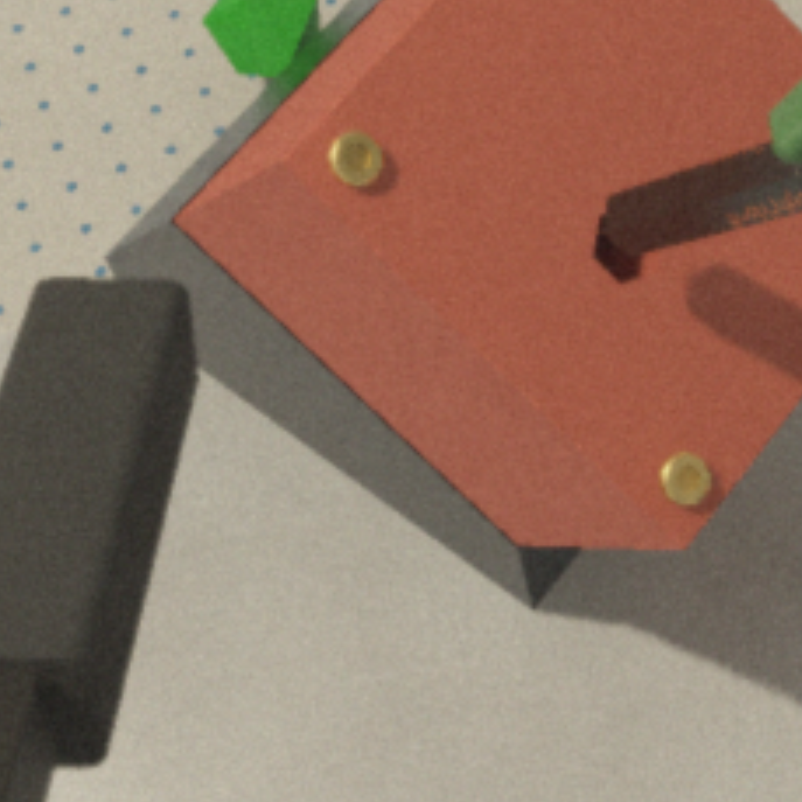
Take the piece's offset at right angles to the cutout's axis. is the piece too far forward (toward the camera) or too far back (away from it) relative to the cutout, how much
too far forward, 2.8 mm
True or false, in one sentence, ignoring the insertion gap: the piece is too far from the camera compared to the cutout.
False, it is not too far from the camera.
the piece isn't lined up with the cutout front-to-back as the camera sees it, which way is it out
forward, toward the camera
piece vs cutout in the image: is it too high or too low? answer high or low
high
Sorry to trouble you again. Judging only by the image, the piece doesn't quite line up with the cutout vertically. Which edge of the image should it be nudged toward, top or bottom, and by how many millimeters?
Bottom, 2.3 mm
